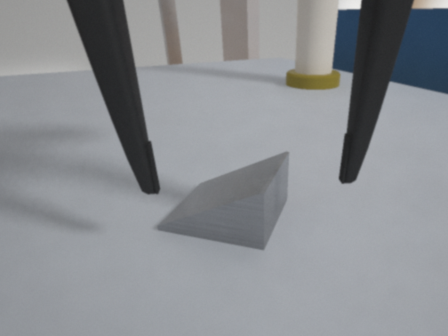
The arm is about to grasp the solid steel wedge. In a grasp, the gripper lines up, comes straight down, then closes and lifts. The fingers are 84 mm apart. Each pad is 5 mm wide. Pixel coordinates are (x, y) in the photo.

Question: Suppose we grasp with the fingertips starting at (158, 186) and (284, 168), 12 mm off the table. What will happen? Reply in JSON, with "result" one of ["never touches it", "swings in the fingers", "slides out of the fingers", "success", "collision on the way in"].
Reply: {"result": "slides out of the fingers"}
